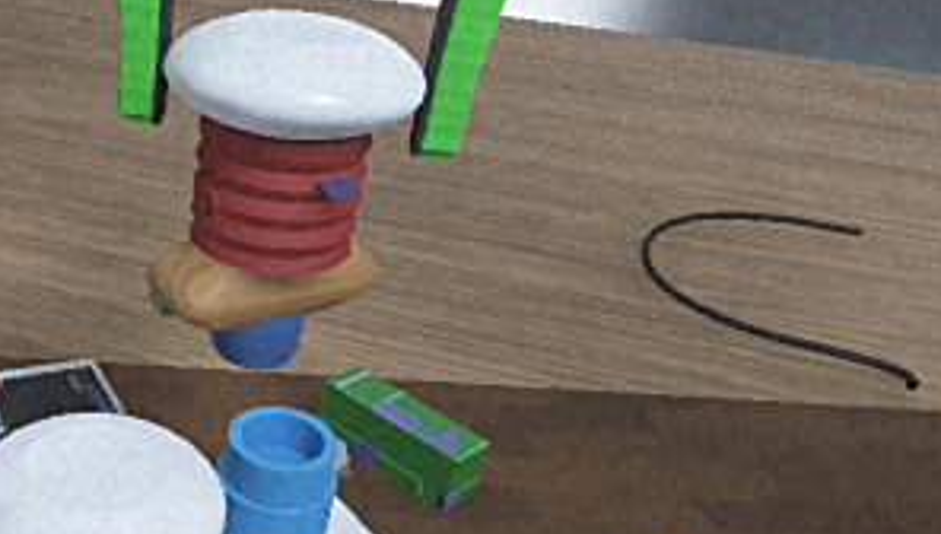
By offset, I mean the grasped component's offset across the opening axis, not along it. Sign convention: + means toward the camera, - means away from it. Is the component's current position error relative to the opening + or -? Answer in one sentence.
The error is +.
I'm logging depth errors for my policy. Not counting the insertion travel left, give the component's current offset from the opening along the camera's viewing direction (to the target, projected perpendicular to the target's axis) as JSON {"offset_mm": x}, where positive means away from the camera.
{"offset_mm": -2}
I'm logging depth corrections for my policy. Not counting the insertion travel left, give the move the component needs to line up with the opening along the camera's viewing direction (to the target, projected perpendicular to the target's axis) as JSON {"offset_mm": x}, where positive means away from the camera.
{"offset_mm": 2}
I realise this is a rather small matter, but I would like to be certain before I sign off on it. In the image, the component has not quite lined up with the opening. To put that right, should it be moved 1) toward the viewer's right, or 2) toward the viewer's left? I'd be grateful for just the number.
1
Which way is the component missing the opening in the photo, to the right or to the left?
It's missing it to the left.
